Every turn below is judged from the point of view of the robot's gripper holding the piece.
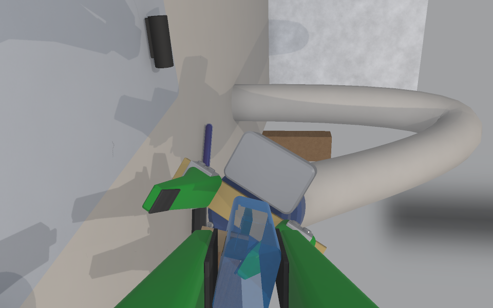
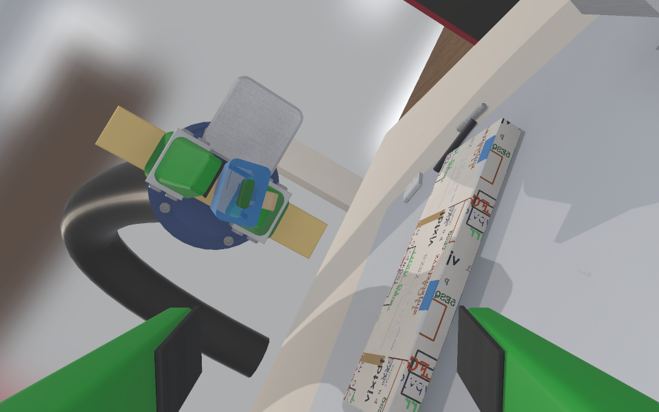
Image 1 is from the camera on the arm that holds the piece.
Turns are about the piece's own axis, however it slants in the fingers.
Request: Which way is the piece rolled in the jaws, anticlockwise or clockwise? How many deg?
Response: Clockwise, 13.6°
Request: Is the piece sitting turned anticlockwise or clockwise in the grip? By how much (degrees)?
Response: Clockwise, 13.6°
